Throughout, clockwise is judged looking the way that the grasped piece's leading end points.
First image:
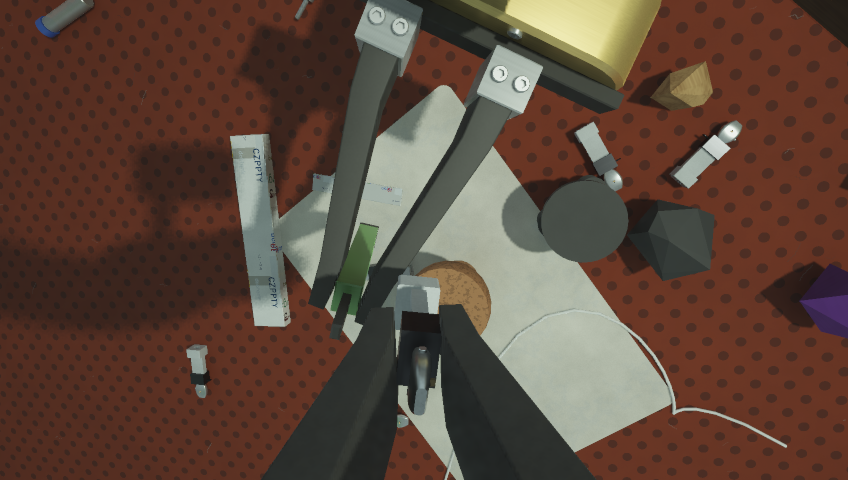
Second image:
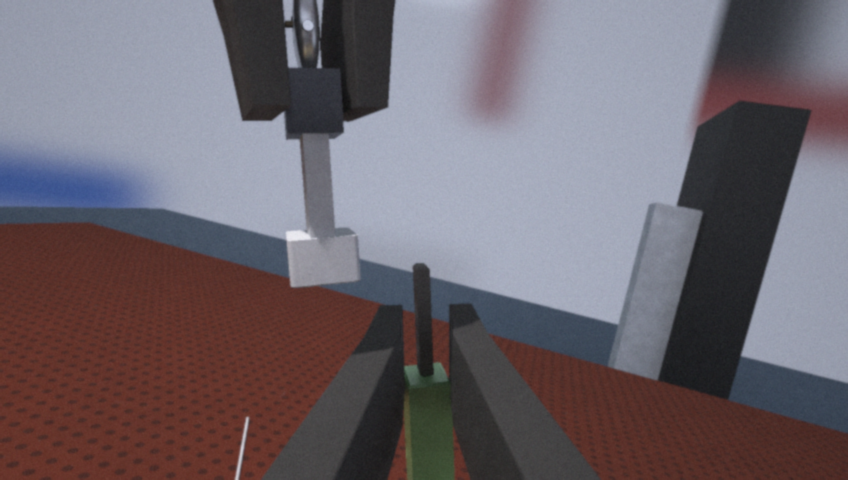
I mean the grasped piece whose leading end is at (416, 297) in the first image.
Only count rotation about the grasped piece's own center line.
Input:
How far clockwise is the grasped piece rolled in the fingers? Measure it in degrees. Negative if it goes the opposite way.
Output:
+8.6
